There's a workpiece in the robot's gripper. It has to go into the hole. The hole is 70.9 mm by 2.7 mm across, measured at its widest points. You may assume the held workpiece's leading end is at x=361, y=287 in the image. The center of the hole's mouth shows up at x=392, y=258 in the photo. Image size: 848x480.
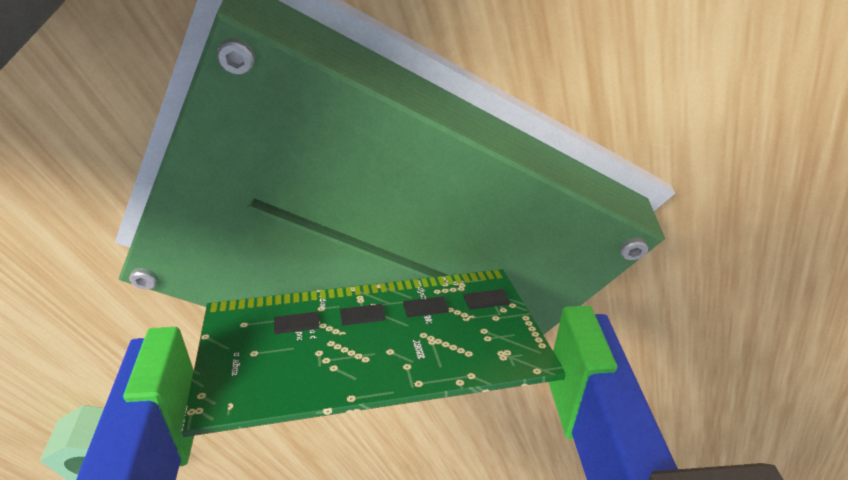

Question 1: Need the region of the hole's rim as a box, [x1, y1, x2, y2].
[251, 200, 510, 306]

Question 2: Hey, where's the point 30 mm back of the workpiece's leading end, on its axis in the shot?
x=378, y=372

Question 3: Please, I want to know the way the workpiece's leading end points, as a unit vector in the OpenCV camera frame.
[-0.20, -0.47, 0.86]

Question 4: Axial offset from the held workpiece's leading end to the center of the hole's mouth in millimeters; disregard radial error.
7.7 mm

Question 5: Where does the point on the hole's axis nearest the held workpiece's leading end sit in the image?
x=391, y=282

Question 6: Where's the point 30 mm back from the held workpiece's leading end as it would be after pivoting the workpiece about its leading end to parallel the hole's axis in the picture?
x=353, y=402

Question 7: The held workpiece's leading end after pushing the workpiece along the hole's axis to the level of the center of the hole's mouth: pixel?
x=363, y=263

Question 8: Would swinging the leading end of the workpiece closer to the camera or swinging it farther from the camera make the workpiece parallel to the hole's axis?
closer

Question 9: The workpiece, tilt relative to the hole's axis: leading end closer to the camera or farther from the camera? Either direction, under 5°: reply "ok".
farther

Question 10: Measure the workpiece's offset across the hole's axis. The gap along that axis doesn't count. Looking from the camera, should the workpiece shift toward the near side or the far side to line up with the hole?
Near side

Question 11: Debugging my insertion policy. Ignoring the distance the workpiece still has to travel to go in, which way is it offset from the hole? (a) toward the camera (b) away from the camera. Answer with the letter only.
b

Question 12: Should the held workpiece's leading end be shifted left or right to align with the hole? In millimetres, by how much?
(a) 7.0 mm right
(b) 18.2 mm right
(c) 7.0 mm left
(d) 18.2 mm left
a

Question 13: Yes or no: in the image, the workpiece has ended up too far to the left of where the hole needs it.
Yes

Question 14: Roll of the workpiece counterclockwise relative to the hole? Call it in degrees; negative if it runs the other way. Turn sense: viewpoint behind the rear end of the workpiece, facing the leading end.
29.7

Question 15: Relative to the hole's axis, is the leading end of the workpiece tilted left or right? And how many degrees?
left, 9.2°

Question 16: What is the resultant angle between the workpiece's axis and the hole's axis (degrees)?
19.6°
